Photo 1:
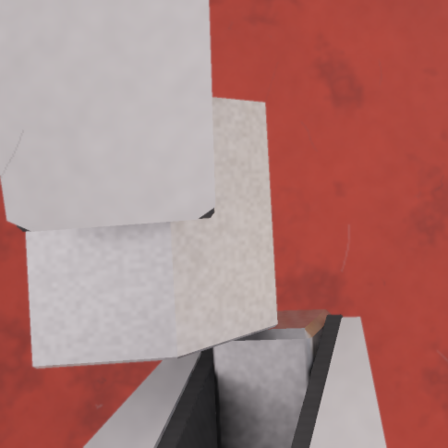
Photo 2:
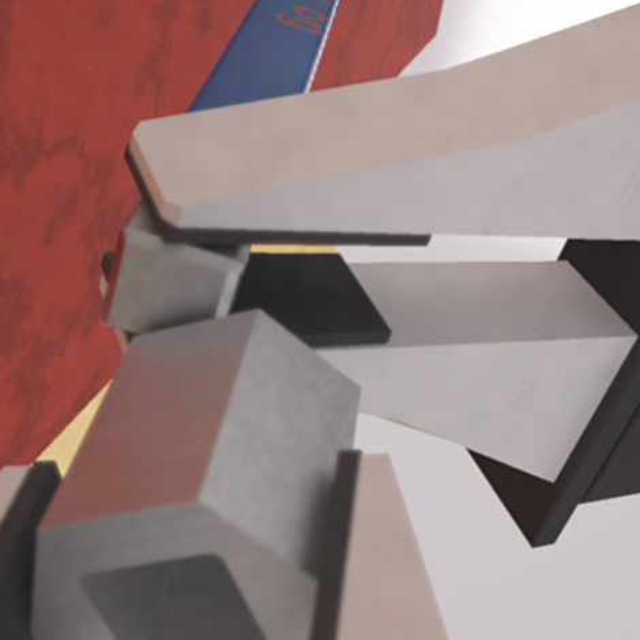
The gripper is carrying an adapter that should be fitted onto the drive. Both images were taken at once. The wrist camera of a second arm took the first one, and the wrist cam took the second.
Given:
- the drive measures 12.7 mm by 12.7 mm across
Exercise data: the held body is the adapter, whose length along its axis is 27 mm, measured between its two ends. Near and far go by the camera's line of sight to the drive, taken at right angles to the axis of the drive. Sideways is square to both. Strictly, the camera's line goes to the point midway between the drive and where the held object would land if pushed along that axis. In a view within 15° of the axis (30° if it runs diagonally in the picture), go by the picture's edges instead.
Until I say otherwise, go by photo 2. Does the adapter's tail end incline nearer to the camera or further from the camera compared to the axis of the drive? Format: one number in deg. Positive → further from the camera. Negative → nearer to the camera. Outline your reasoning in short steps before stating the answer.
Leading end at [238, 410]
20 mm back along its center line: [195, 555]
If it were straight, that would be at [197, 554]
The difference has a component of 2.1 px further from the camera
At about 7.69 px/mm, that's 2.1 / 7.69 = 0.3 mm
Its tail end leans asin(0.3 / 20) = 1° that way, so its leading end points nearer to the camera
Final answer: 1
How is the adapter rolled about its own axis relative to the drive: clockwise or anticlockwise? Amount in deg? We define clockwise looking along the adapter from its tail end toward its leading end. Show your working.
Across its leading end, its midline runs from [129, 432] to [353, 387]
Matched to the drive, that would run from [120, 375] to [353, 444]
So it's rolled about 35° anticlockwise
Final answer: 35 degrees anticlockwise
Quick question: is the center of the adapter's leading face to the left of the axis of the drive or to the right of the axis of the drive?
right
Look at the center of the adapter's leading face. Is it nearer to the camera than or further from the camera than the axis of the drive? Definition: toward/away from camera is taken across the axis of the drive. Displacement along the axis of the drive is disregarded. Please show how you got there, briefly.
Photo 2: leading end at [238, 410], drive at [166, 299]
Photo 1: leading end at [157, 334], drive at [276, 319]
Let g be the gap along the axis, d the offset away from photo 2's camera, and s the offset to the right in photo 2
s ≈ 11.1 mm
In photo 2 it looks 8.0 mm out along the axis: 0.6 g + 0.8 d - 0.07 s = 8.0
In photo 1 it looks -0.3 mm out along the axis: 0.98 g + 0.08 d - 0.2 s = -0.3
Solving: g = 1.1 mm, d = 10.1 mm
Final answer: further
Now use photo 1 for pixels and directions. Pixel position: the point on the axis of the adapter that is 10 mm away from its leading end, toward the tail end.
[152, 249]
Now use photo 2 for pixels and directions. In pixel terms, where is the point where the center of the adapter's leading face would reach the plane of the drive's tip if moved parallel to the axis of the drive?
[240, 403]
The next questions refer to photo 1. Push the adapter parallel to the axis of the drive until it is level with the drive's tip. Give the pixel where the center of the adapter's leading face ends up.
[157, 343]
